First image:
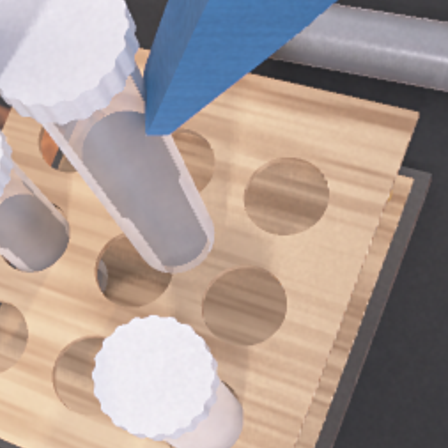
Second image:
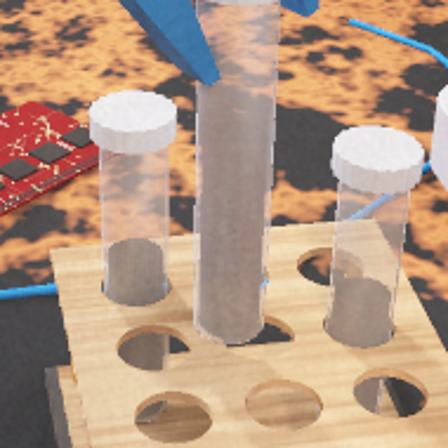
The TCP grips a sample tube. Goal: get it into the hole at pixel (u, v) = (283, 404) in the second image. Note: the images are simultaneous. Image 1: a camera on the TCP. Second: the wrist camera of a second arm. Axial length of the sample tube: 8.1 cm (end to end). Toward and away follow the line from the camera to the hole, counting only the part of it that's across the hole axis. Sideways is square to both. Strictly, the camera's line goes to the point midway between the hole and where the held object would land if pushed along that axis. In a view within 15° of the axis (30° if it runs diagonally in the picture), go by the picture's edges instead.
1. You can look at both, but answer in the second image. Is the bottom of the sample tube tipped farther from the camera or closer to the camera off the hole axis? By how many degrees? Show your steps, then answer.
Bottom at (228, 325)
50 mm back along its center line: (235, 112)
If it were straight, that would be at (235, 112)
The difference has a component of 0.0 px farther from the camera
At about 2.54 px/mm, that's 0.0 / 2.54 = 0.0 mm
Its back end leans asin(0.0 / 50) = 0° that way
Answer: 0 deg
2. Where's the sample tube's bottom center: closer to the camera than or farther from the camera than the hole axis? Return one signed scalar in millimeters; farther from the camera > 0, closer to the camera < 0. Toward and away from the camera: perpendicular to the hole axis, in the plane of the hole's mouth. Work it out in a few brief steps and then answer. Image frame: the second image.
The second image: bottom at (228, 325), hole at (283, 404)
The first image: bottom at (176, 237), hole at (175, 165)
Let g be the gap along the axis, d the offset away from the second image's camera, and s the offset to the right in the second image
s ≈ -12.4 mm
In the second image it looks 15.4 mm out along the axis: 0.76 g + 0.65 d + 0.02 s = 15.4
In the first image it looks -5.8 mm across the axis (right is positive): -0.88 d - 0.48 s = -5.8
Solving: g = 9.2 mm, d = 13.4 mm
Answer: +13.4
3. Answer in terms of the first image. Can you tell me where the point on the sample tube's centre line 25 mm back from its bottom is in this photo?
(149, 193)
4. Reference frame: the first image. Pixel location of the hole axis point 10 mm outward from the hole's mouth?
(165, 146)
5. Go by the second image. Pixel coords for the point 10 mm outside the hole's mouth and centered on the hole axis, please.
(287, 366)
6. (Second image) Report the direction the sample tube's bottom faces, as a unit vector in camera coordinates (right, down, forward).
[0.03, 0.69, 0.72]
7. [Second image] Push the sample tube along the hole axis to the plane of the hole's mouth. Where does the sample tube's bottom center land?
(227, 359)
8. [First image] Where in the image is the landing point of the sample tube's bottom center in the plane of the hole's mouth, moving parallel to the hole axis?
(184, 251)
